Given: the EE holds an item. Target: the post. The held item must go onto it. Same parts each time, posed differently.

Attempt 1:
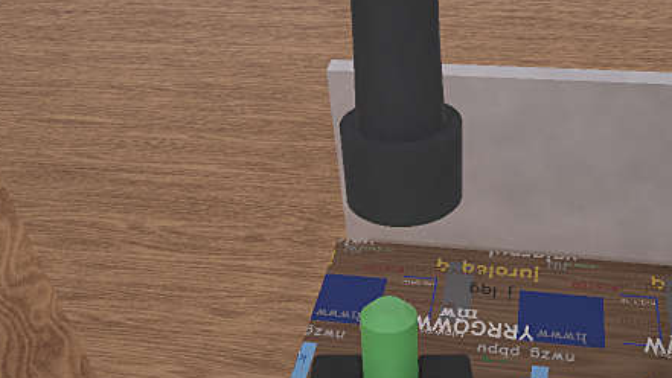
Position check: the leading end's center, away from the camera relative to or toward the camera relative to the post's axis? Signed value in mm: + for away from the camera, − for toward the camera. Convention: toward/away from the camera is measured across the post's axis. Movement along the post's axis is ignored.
3.7

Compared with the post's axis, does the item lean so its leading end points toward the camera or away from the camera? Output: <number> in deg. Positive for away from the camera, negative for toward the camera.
5
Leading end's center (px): (404, 195)
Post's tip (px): (388, 305)

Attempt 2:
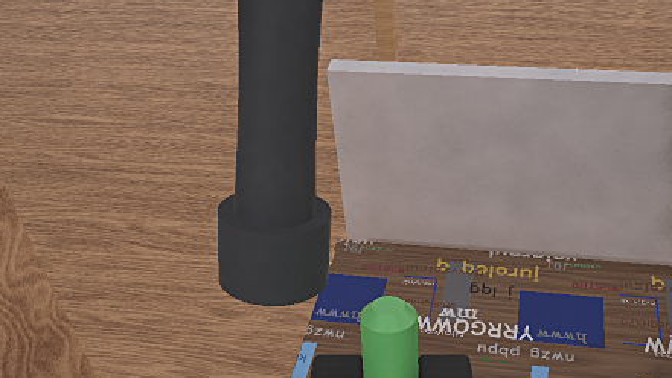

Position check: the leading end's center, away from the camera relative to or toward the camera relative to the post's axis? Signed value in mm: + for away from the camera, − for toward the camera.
7.0

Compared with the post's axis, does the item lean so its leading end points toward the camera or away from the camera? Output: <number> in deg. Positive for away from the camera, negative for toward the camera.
-3
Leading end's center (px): (273, 278)
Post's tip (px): (388, 305)

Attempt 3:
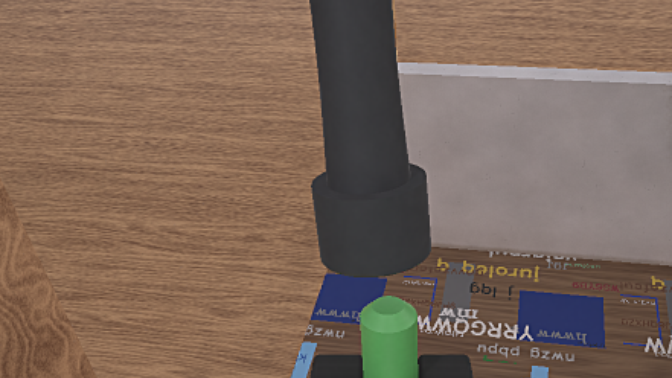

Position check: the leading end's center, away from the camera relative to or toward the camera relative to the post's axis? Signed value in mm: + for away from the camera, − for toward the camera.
3.9

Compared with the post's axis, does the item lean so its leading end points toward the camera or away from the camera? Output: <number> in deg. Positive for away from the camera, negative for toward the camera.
-6
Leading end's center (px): (376, 252)
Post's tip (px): (388, 305)

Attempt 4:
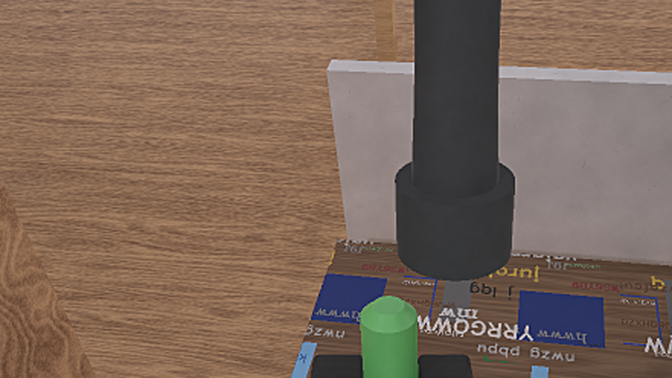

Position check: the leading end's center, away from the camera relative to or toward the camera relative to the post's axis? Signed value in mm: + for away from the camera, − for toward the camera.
2.0

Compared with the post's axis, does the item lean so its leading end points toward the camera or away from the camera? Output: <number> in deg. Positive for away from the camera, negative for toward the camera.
0
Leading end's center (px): (453, 250)
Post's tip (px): (388, 305)

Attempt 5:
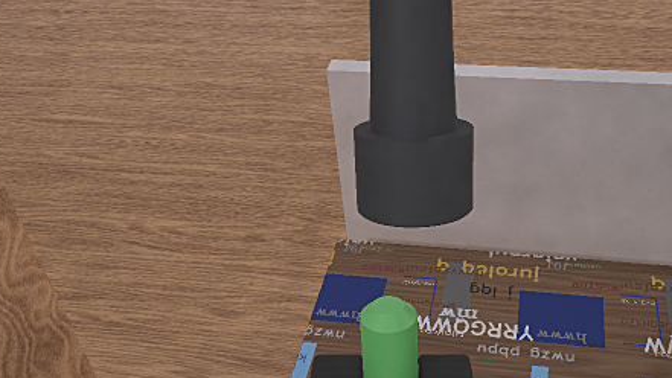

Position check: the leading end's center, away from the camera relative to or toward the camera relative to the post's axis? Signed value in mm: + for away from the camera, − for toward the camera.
2.9

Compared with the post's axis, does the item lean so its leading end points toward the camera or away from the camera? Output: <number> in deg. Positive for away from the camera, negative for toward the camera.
-9
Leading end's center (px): (415, 207)
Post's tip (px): (388, 305)

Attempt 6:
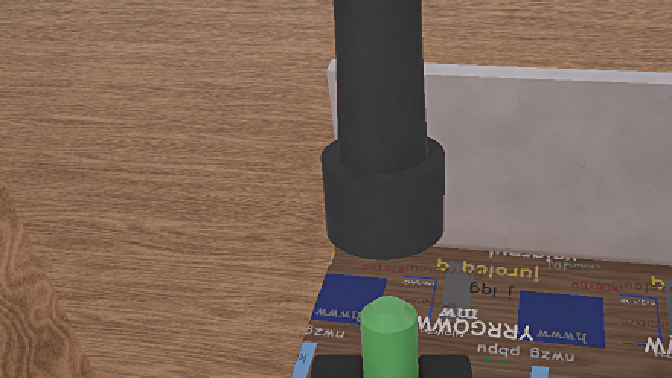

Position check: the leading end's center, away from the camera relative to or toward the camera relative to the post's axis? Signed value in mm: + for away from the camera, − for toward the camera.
0.0

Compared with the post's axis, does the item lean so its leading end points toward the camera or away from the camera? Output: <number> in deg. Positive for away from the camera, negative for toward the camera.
0
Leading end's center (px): (385, 229)
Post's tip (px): (388, 305)

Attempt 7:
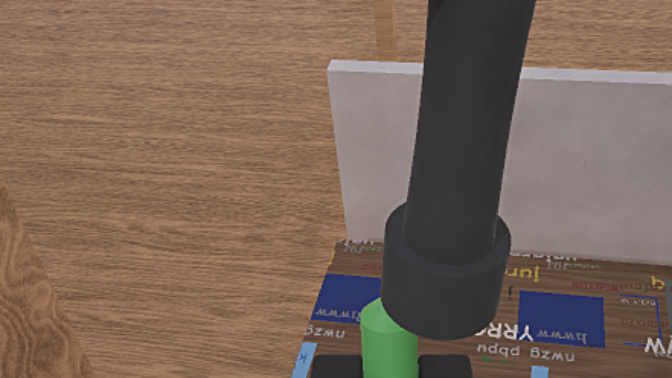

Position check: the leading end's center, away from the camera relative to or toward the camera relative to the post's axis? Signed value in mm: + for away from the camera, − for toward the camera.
-5.2

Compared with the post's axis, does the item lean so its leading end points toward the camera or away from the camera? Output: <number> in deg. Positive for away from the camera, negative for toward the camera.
10
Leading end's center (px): (439, 297)
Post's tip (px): (388, 305)

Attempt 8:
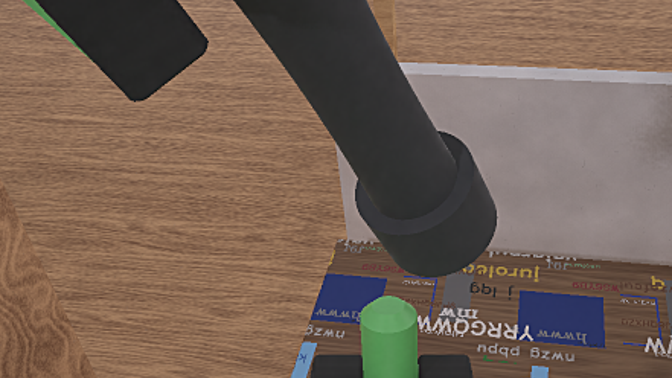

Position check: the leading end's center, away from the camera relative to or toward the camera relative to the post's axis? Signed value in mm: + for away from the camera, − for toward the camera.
1.4

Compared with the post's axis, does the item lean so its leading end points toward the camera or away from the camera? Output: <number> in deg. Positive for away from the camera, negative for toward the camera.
27
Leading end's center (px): (440, 226)
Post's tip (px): (388, 305)
